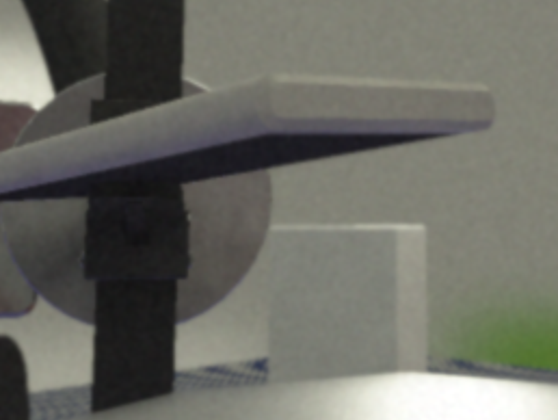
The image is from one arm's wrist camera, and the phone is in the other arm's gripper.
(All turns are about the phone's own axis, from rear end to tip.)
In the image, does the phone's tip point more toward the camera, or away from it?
Toward

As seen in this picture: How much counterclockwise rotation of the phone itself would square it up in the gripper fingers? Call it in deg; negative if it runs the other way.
-7

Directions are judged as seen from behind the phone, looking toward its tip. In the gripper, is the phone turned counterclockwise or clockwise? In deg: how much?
Clockwise, 7°
